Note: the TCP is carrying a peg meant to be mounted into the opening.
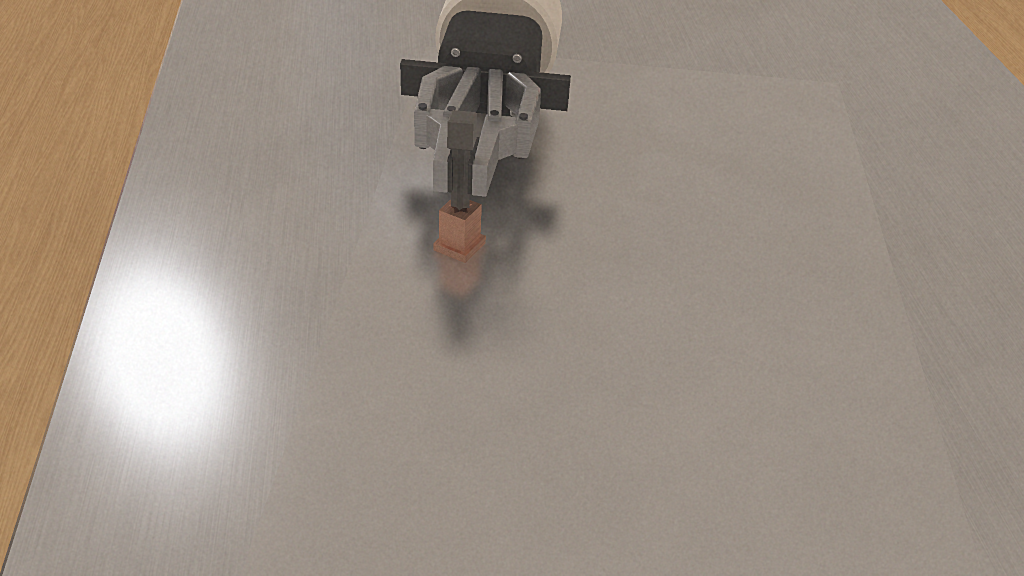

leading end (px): (460, 206)
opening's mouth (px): (460, 207)
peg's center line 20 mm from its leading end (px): (461, 170)
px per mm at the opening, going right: 2.0
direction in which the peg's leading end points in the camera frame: [-0.05, 0.82, 0.57]
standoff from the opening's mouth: 0.5 mm
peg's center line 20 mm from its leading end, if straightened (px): (461, 173)
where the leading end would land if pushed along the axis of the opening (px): (460, 207)
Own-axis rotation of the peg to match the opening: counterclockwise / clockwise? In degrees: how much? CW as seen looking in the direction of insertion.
23° clockwise
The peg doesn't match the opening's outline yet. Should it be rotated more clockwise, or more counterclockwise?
It should be rotated more clockwise.
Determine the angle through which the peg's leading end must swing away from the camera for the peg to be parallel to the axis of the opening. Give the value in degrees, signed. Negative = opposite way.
6
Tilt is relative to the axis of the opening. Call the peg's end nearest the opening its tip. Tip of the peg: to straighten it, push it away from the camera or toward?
Away
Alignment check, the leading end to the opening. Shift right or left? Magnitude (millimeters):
0.1 mm left
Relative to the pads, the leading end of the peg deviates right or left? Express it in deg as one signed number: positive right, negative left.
1
